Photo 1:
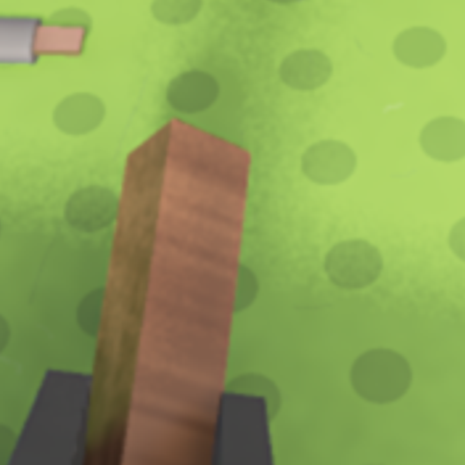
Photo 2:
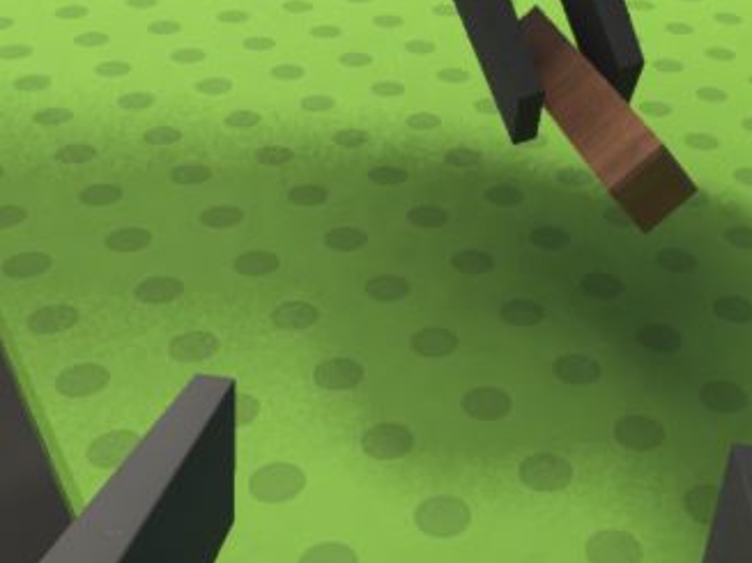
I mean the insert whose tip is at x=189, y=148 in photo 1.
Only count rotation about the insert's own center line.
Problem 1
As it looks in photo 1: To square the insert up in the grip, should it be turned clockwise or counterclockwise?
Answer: Counterclockwise

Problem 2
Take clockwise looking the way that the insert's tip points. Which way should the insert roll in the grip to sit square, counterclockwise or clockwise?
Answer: Counterclockwise
